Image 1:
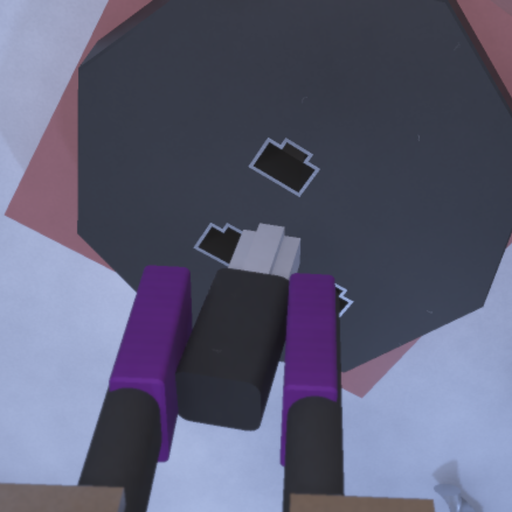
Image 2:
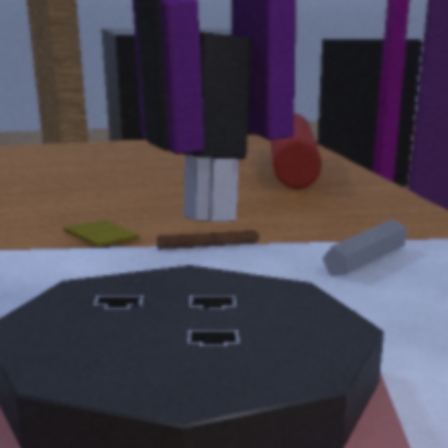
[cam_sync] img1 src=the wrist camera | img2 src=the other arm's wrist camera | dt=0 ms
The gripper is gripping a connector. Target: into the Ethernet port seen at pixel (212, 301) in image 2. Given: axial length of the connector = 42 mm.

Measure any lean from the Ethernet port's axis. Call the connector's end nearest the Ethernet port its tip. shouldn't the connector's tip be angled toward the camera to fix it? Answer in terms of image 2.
no

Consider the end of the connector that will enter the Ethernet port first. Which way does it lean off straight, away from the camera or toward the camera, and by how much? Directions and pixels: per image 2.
Toward the camera, 9°

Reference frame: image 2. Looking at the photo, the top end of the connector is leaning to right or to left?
right

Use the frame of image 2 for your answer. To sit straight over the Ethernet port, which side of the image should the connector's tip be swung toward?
Right

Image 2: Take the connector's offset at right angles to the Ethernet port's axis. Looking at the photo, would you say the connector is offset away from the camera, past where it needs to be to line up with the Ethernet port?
No

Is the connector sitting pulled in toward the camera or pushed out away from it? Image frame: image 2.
Pulled in toward the camera, 27 mm.

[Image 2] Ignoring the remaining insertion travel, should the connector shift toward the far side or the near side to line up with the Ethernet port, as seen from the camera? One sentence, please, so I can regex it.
It should shift toward the far side.
